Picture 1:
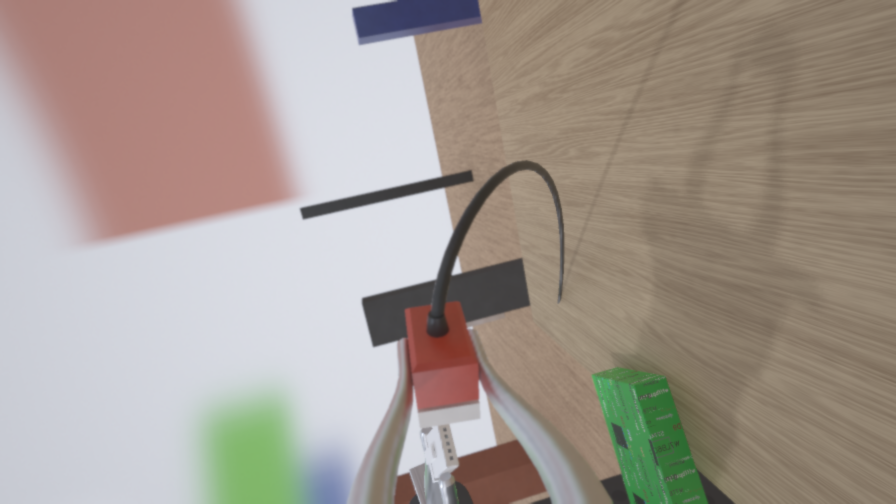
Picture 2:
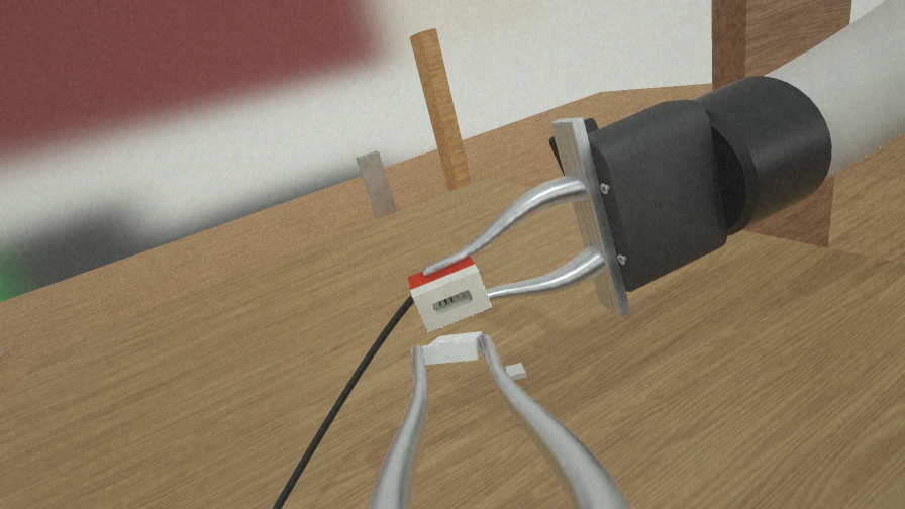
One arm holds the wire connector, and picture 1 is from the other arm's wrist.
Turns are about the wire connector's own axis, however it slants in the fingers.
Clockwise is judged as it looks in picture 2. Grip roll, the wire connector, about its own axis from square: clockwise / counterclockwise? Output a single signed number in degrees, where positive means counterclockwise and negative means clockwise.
1
